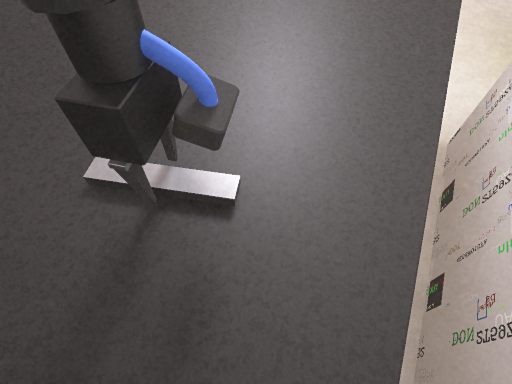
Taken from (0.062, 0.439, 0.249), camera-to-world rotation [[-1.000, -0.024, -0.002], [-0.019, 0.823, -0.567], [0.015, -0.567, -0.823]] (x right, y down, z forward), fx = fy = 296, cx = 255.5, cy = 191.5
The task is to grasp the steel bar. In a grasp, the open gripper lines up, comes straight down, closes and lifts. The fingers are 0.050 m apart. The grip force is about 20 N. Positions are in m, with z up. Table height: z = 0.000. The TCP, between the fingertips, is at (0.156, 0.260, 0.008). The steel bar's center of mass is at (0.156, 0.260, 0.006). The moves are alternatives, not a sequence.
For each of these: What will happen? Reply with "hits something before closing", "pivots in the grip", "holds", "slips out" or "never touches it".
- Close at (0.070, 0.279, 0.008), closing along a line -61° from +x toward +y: hits something before closing
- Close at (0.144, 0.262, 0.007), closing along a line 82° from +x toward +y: holds
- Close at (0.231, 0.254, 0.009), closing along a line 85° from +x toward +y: pivots in the grip
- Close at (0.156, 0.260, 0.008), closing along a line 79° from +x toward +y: holds
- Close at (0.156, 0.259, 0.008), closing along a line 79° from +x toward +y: holds
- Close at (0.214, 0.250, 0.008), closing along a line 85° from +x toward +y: pivots in the grip
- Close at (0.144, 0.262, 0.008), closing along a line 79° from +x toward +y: holds
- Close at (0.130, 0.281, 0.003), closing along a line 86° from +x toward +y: hits something before closing
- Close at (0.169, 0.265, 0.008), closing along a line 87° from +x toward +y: holds
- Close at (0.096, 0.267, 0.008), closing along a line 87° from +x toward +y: pivots in the grip
